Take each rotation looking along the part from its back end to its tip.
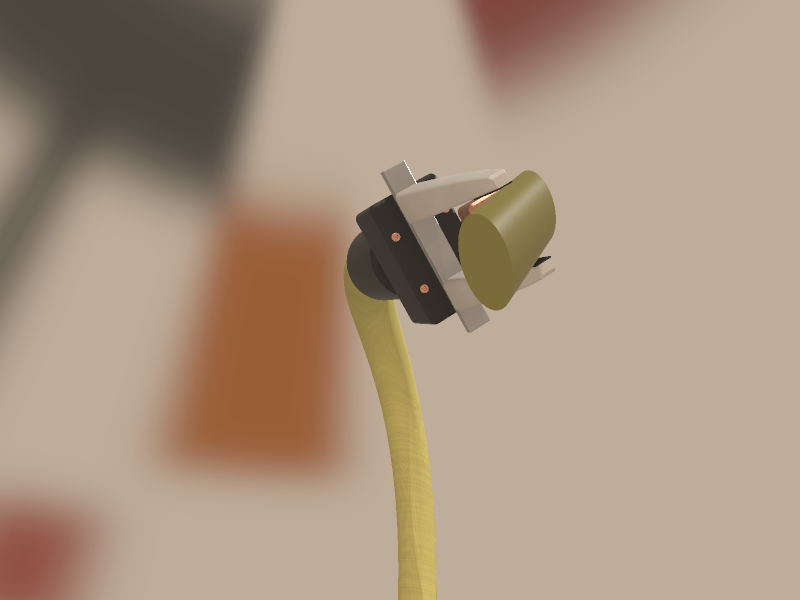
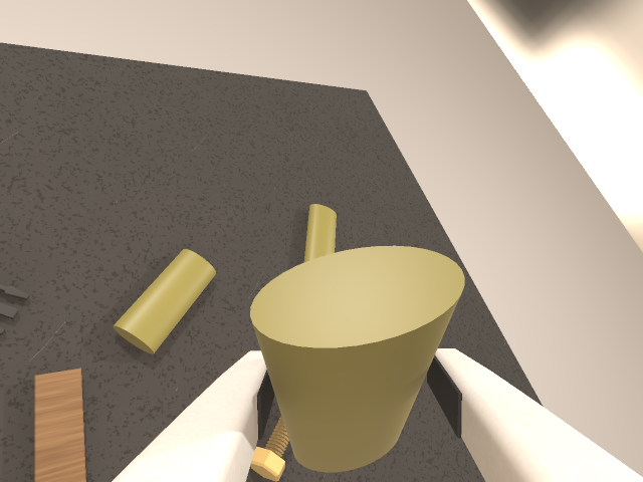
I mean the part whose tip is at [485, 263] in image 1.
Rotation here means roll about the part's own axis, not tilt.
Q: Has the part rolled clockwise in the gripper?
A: No

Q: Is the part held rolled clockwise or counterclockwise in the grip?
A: Counterclockwise
